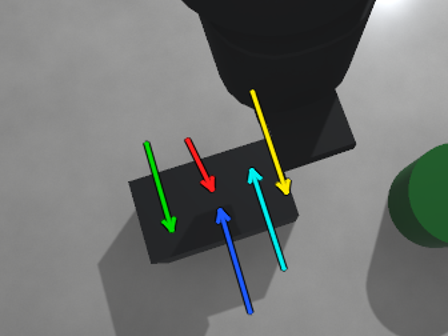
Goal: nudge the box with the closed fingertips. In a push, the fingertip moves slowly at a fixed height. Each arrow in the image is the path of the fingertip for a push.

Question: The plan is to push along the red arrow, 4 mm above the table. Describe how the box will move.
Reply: It slides along with almost no turn.
